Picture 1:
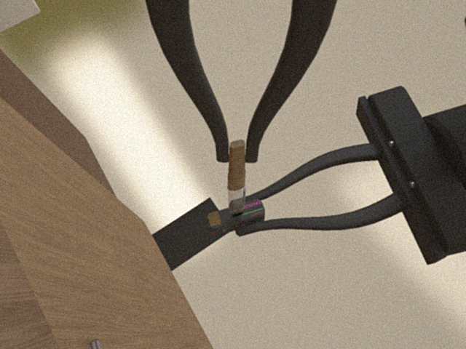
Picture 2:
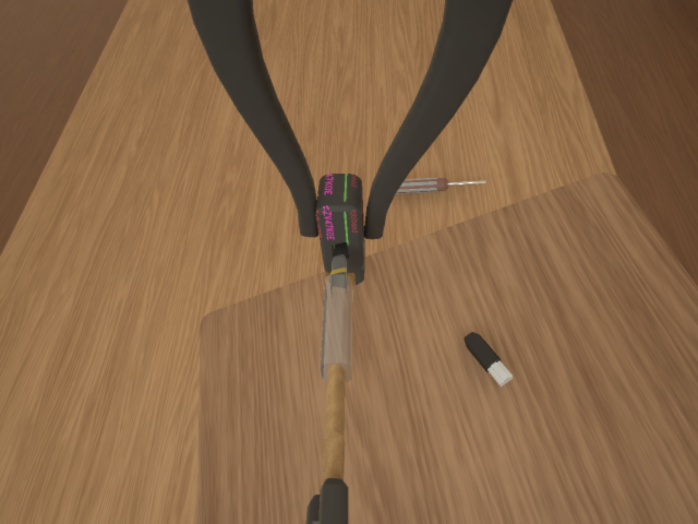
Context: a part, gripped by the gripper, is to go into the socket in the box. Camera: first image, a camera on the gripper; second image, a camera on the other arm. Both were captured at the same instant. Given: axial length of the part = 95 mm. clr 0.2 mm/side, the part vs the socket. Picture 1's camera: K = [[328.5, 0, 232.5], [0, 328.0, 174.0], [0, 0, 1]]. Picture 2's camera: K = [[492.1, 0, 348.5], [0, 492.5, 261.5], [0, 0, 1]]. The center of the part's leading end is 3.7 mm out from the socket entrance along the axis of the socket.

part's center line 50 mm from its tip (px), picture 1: (236, 182)
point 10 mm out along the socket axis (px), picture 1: (235, 208)
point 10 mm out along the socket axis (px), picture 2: (339, 274)
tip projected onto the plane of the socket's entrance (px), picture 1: (236, 213)
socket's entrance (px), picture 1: (236, 213)

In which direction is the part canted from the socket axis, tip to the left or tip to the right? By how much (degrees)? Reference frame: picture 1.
left, 4 degrees

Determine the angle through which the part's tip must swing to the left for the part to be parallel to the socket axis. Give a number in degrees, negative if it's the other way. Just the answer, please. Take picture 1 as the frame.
-4
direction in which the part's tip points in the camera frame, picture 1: [0.00, 0.46, 0.89]
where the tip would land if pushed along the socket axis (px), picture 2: (340, 251)
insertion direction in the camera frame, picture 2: [0.03, -0.80, 0.59]

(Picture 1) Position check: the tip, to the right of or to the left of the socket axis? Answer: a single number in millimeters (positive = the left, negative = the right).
0.1

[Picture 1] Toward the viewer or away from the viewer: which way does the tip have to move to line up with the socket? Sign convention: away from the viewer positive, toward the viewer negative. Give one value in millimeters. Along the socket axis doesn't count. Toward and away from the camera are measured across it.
0.0
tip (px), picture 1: (235, 211)
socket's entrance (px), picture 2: (340, 251)
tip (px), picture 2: (339, 259)
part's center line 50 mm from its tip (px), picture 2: (335, 392)

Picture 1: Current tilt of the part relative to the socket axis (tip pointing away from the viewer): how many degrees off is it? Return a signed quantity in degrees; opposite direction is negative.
1

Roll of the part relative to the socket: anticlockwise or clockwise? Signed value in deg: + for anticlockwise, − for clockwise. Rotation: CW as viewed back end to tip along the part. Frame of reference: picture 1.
0
